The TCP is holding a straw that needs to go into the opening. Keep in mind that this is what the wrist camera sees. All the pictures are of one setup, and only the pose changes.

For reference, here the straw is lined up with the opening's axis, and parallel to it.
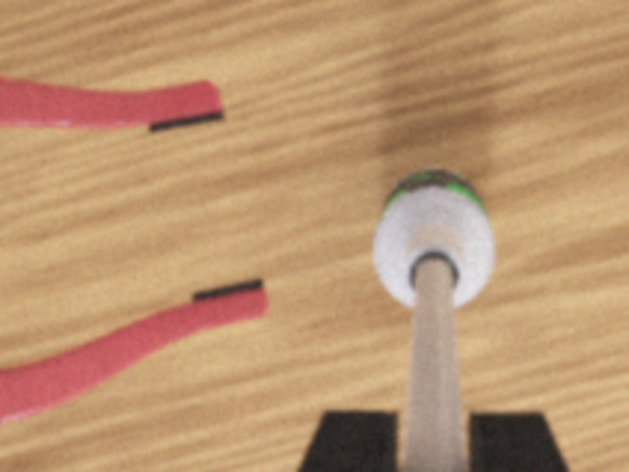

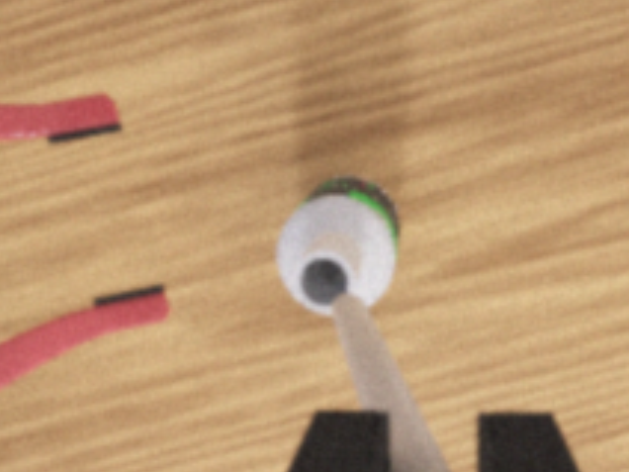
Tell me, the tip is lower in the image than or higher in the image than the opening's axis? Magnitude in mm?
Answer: lower, 4.8 mm
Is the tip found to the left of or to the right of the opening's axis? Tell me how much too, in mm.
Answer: right, 7.2 mm
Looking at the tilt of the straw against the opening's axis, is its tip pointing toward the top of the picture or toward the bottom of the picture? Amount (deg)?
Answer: down, 4°
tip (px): (348, 310)

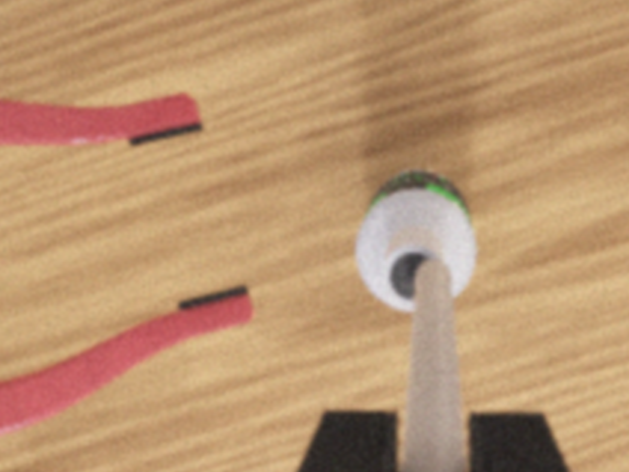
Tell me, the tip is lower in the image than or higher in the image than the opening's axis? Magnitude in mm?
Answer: higher, 1.0 mm
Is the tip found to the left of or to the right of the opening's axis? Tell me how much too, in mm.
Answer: right, 5.2 mm
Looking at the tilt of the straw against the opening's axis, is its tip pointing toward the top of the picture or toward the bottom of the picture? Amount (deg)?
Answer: 0°
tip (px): (433, 276)

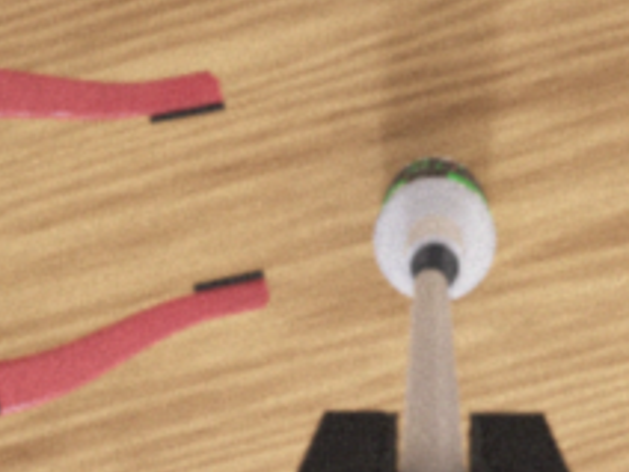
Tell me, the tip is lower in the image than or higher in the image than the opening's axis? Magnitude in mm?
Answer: lower, 4.6 mm
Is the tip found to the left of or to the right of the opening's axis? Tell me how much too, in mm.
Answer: left, 1.1 mm
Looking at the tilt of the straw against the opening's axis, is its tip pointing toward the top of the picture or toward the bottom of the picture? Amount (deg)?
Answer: down, 2°
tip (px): (430, 287)

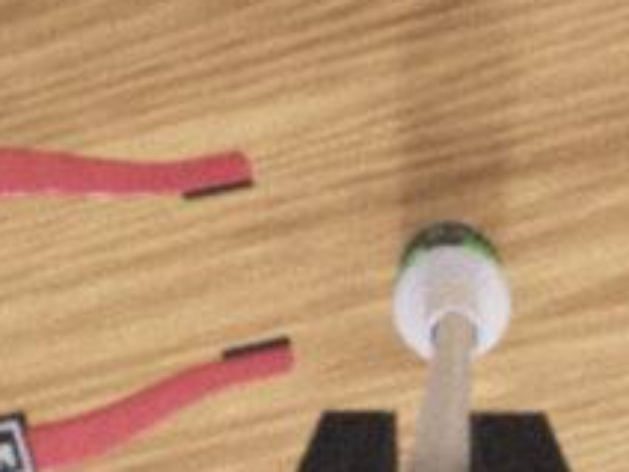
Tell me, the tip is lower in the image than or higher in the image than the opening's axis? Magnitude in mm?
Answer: higher, 4.6 mm
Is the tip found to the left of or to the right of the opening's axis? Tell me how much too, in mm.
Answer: right, 0.2 mm
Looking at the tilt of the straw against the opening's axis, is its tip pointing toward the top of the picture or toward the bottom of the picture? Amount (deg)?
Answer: down, 6°
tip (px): (455, 327)

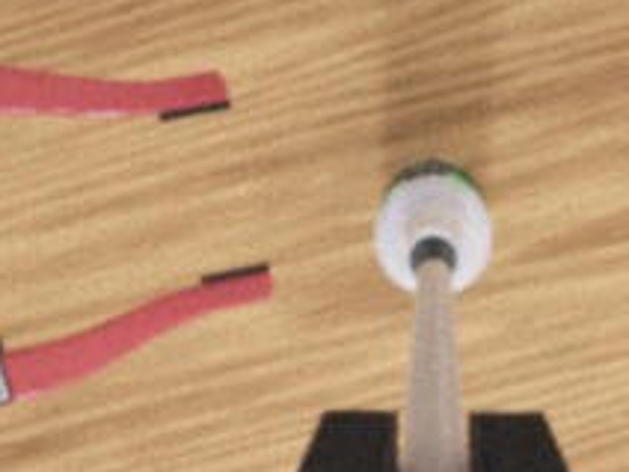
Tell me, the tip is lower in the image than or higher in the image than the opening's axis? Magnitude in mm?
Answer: lower, 1.9 mm
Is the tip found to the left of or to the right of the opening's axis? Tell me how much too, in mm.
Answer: right, 0.3 mm
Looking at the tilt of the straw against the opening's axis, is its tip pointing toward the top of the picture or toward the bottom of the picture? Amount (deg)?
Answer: 0°
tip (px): (433, 276)
